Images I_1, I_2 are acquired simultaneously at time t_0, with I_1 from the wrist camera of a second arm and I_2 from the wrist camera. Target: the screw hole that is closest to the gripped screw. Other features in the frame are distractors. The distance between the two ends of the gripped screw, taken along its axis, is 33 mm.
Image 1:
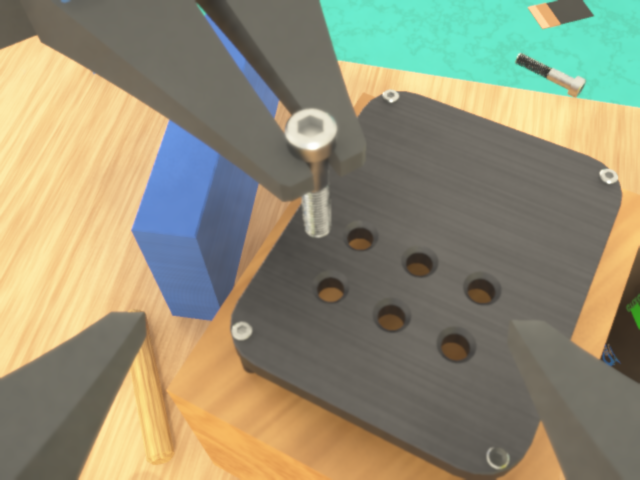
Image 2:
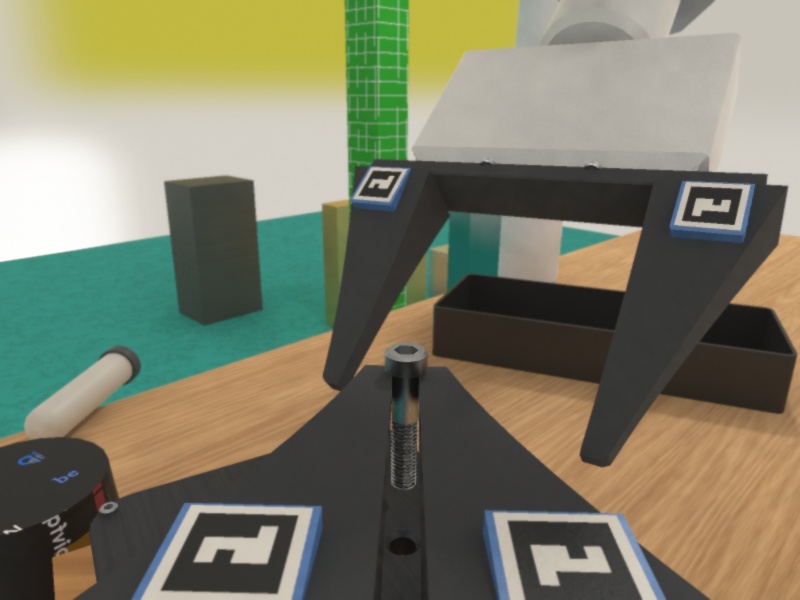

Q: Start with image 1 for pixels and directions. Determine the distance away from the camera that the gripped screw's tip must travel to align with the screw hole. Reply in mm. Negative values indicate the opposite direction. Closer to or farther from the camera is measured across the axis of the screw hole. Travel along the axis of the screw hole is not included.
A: -4.2
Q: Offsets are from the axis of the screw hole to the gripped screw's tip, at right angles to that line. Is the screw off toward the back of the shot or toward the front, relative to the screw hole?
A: Toward the back
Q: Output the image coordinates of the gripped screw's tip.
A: (318, 226)
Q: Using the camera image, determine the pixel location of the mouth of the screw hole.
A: (330, 286)
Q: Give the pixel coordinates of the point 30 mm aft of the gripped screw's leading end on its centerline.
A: (311, 138)
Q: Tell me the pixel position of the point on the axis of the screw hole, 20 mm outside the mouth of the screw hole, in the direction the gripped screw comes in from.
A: (329, 244)
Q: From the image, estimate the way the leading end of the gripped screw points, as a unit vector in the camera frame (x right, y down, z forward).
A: [0.04, 0.52, 0.85]
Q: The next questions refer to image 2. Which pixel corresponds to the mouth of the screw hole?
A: (402, 542)
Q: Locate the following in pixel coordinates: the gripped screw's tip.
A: (403, 482)
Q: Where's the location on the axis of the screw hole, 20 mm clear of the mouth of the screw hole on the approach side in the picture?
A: (403, 473)
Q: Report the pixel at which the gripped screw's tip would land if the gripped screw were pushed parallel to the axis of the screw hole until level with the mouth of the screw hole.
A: (402, 556)
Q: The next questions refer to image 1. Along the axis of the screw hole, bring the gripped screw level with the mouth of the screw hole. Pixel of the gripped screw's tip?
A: (320, 272)
